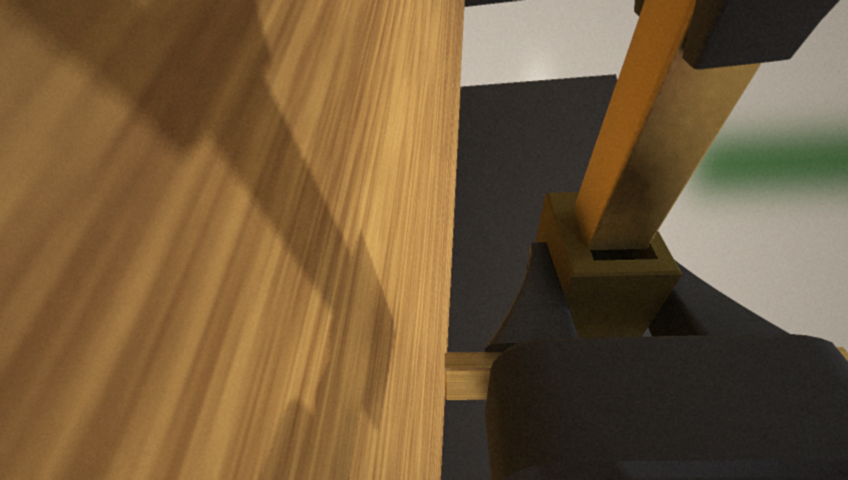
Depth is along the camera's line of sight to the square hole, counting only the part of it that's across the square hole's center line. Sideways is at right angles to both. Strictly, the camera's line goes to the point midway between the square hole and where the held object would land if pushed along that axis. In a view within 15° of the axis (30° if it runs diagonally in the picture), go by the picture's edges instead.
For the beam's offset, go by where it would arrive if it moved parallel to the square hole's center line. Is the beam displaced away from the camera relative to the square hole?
Yes

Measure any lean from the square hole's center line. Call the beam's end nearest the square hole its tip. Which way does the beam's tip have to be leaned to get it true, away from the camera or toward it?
Toward

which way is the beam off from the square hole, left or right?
left

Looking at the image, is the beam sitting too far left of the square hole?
Yes

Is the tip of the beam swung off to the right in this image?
No.

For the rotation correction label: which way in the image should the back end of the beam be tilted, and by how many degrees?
Left, 3°

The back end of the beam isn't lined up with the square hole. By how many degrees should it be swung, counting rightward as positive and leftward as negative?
-3°
